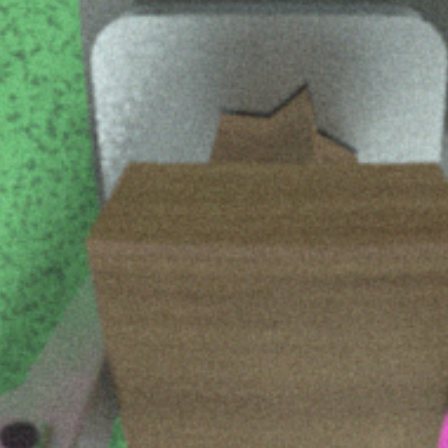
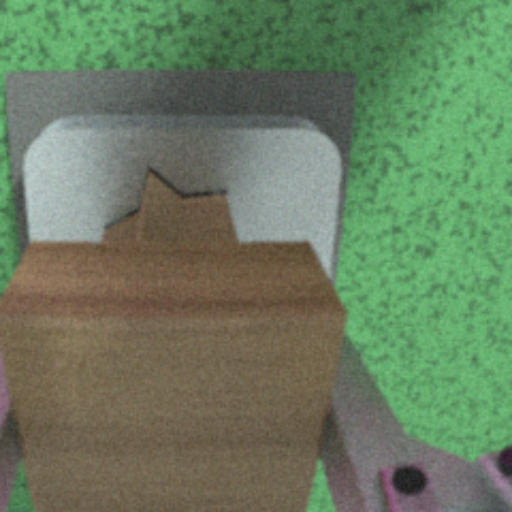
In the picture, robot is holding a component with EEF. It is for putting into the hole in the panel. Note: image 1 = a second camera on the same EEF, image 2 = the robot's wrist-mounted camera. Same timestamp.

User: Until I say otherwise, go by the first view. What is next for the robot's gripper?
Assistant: It's lined up and straight, so slide it straight in.
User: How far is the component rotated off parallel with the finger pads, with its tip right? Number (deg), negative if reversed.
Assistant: 0
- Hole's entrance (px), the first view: [282, 151]
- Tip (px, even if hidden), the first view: [282, 153]
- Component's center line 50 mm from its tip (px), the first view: [282, 271]
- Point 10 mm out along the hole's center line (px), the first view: [282, 169]
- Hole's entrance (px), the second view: [171, 227]
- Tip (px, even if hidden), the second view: [170, 229]
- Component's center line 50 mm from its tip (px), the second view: [170, 338]
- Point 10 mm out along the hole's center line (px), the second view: [171, 244]
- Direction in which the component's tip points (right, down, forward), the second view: [0.00, -0.27, 0.96]
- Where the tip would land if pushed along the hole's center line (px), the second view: [170, 227]
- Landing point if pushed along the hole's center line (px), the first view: [282, 151]
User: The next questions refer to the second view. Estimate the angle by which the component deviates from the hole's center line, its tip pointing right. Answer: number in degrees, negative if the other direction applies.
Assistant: 0
